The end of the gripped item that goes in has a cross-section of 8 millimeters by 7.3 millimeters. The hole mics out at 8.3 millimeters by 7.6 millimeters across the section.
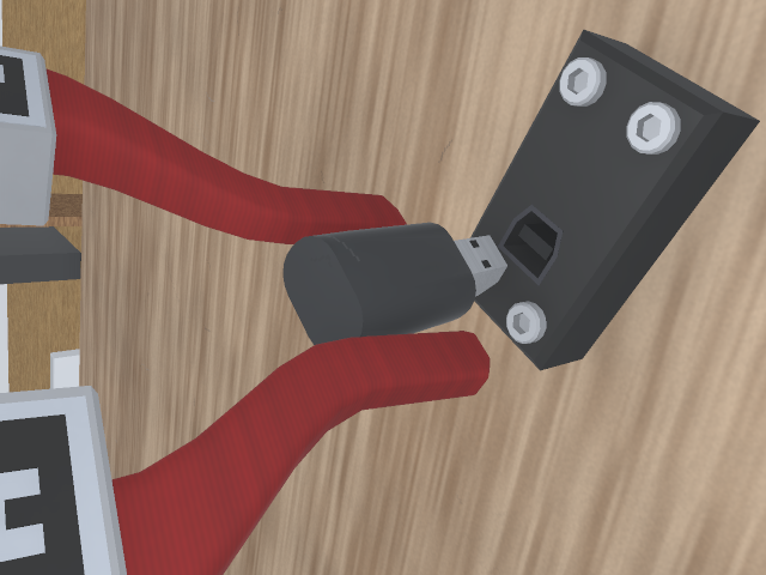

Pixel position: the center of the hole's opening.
x=532, y=242

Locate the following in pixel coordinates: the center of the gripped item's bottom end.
x=482, y=262

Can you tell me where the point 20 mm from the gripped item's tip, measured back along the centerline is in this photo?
x=405, y=278

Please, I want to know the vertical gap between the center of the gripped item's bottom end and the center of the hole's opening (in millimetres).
3

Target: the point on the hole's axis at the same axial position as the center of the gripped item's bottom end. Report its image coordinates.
x=521, y=242

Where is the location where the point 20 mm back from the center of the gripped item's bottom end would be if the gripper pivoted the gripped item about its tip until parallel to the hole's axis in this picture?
x=387, y=270

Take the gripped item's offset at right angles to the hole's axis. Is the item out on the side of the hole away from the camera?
Yes

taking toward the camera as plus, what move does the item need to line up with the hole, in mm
+8 mm

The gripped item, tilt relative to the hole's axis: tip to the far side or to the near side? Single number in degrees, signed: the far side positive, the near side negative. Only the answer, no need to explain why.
+9

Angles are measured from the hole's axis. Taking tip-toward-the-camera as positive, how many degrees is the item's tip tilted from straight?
-9 degrees

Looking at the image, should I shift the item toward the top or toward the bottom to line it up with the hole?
Shift it toward the top of the image.

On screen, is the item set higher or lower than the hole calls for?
lower

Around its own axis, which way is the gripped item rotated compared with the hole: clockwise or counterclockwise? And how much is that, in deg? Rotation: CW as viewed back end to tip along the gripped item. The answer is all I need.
21 degrees clockwise

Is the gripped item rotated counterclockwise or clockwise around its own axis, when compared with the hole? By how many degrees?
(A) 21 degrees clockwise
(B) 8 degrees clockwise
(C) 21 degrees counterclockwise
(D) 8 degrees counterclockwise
A
